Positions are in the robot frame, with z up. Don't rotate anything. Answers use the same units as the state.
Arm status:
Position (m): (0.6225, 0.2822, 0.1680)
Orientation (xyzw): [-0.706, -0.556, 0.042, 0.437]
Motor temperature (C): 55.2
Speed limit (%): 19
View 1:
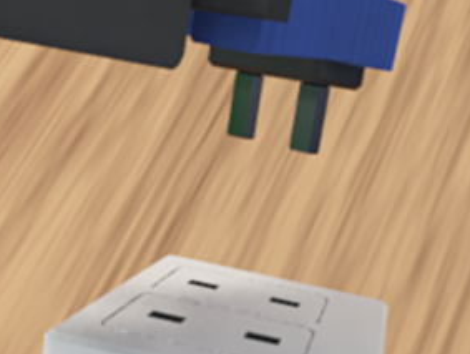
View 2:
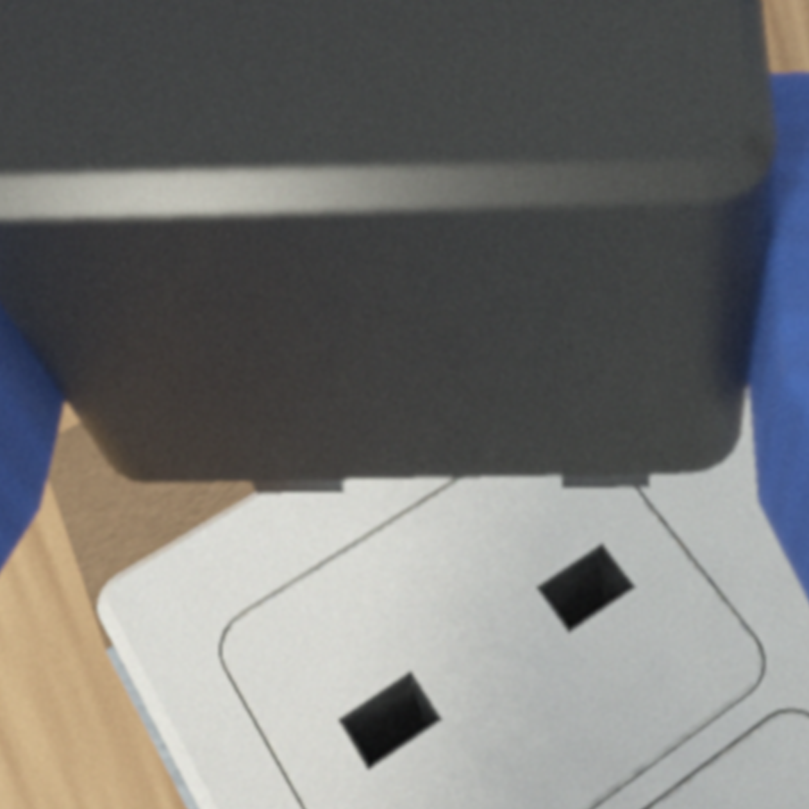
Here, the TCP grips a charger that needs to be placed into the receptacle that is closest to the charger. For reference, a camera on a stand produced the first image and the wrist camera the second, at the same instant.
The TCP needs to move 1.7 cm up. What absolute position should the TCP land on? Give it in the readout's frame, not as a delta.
(0.6225, 0.2822, 0.1850)
